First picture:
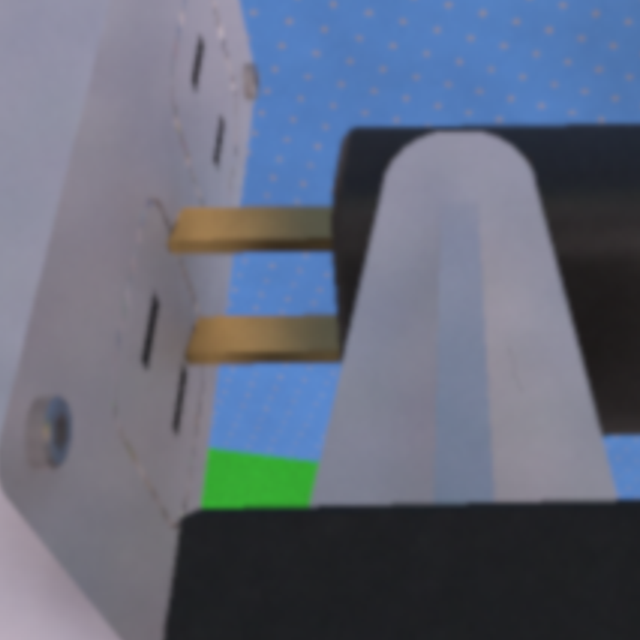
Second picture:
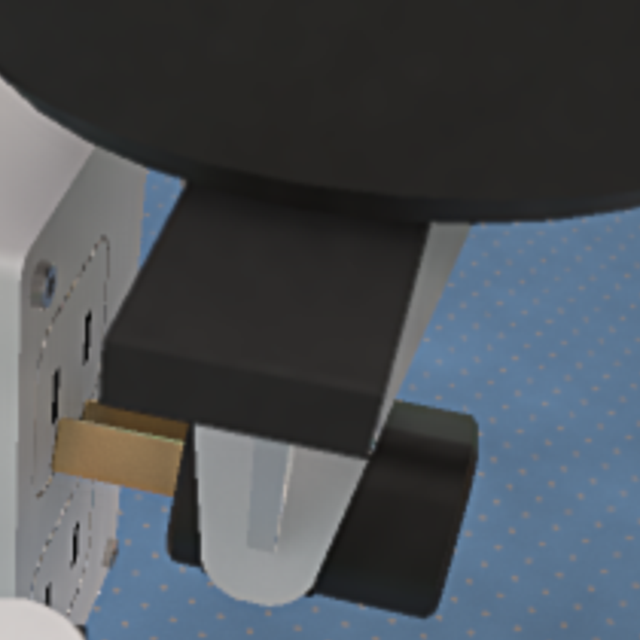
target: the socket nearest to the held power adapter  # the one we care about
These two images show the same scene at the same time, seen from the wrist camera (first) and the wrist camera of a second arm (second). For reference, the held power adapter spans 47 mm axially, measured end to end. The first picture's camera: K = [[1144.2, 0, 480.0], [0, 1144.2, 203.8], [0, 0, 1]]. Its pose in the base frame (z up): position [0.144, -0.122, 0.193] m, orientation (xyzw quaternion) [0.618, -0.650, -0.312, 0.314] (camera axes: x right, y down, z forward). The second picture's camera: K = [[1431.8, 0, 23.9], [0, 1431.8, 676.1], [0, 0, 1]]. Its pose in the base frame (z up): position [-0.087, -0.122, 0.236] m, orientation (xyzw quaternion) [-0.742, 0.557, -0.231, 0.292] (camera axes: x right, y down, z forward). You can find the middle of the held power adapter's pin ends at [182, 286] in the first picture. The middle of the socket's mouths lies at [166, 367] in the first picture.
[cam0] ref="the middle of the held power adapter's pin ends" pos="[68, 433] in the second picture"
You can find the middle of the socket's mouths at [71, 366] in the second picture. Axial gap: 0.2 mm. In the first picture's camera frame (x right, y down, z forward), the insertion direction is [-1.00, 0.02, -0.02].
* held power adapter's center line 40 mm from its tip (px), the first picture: [591, 280]
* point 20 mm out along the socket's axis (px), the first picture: [383, 363]
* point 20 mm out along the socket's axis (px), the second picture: [238, 400]
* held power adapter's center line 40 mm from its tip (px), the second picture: [398, 503]
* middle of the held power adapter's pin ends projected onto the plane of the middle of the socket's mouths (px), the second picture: [67, 432]
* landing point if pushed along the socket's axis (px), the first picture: [180, 287]

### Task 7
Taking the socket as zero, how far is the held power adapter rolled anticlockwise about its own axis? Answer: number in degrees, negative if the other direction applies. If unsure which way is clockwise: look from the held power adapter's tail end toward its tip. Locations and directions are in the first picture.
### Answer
-24

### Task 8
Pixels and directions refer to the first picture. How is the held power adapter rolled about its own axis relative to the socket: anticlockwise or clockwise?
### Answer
clockwise

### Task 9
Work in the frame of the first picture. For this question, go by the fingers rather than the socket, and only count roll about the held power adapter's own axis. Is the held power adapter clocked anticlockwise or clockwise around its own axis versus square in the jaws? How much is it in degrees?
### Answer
clockwise, 24°

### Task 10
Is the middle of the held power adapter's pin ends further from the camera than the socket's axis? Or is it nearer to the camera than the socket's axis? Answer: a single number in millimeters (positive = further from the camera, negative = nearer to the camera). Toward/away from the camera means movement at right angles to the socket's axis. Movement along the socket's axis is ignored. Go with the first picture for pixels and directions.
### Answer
5

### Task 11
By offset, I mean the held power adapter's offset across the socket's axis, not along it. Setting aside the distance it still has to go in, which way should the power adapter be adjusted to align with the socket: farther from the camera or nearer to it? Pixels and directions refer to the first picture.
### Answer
Nearer

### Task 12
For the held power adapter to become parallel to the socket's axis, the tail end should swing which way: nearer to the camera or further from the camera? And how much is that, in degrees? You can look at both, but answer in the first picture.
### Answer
0°

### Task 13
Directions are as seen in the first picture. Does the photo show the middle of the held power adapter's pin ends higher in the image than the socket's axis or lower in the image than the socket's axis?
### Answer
higher

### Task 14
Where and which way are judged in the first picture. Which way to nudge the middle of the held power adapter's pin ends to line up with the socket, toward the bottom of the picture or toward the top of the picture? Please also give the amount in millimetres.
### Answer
down, 8 mm
